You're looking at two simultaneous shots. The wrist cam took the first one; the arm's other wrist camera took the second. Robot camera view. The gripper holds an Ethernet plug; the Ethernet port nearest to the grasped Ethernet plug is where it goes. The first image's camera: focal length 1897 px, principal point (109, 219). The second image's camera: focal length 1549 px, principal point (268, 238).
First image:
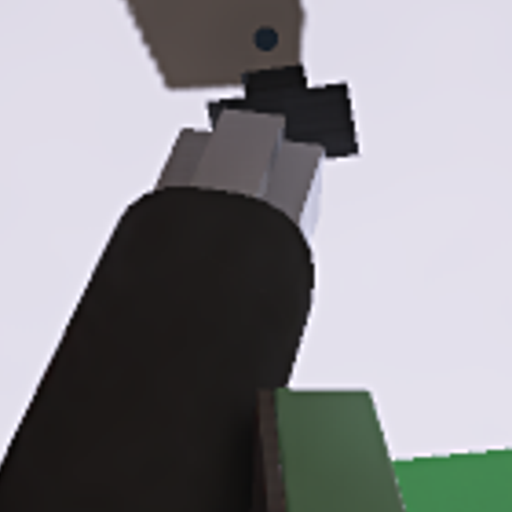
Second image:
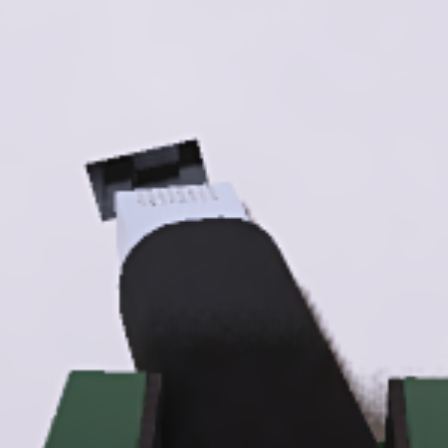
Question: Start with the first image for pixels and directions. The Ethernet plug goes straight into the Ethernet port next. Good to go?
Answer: Not yet. Tilt the Ethernet plug's back end 8 degrees right, pivoting on its tip. Turn it 13 degrees counterclockwise, as seen from its back end. Move the Ethernet plug 2.3 mm right. Then guide it straight in.
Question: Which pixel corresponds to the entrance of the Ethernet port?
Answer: (282, 128)
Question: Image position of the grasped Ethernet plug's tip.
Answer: (251, 170)
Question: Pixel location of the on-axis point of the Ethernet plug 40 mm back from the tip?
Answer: (132, 476)
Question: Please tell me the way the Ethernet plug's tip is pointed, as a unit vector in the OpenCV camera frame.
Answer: [0.25, -0.51, 0.82]
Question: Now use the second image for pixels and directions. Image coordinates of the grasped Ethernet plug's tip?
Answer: (173, 215)
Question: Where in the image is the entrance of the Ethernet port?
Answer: (149, 180)
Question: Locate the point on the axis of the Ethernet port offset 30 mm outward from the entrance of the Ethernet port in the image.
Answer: (154, 332)
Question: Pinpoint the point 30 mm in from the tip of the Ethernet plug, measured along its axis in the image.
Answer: (234, 371)
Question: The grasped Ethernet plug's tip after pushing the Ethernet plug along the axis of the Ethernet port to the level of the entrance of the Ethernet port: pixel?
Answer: (171, 180)
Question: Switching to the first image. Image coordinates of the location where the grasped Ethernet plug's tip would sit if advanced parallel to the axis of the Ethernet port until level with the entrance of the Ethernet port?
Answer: (255, 125)
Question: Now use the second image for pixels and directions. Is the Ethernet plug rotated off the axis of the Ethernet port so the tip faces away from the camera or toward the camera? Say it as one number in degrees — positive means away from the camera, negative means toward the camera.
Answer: +1
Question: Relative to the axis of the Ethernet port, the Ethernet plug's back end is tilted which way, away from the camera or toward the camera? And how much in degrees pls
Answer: toward, 1 degree
